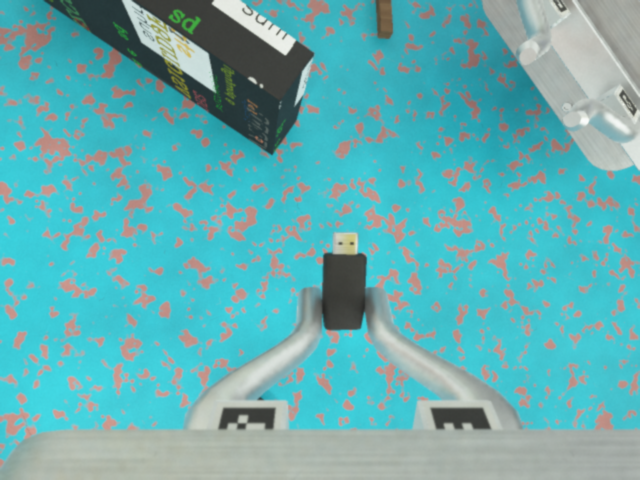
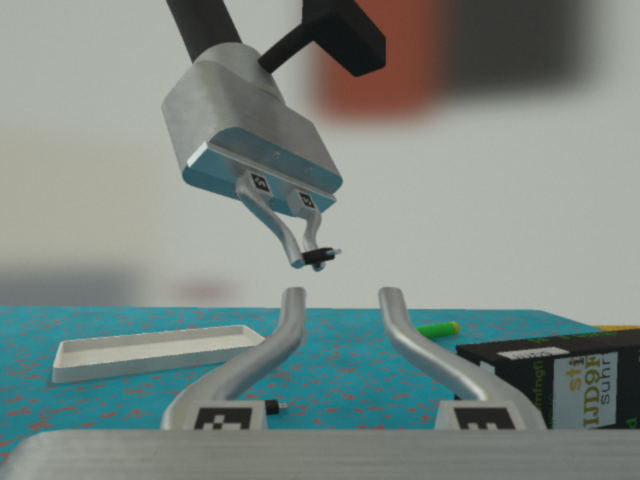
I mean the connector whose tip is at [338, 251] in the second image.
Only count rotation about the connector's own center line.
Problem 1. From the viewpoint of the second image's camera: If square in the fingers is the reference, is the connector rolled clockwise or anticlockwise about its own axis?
anticlockwise

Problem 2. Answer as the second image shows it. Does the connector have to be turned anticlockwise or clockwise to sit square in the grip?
clockwise
